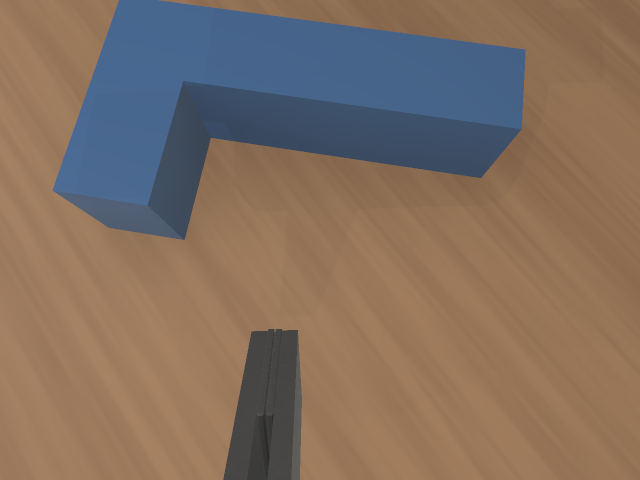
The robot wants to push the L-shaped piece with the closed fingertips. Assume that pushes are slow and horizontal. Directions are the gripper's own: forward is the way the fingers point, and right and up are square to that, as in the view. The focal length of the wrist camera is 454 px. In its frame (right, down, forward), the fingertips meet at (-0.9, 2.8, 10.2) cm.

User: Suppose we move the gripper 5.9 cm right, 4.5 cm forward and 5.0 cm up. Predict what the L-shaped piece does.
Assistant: It slides, and turns counterclockwise by about 15° (seen from above).

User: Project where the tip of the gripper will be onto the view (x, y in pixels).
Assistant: (500, 94)

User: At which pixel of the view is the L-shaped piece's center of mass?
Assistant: (273, 108)
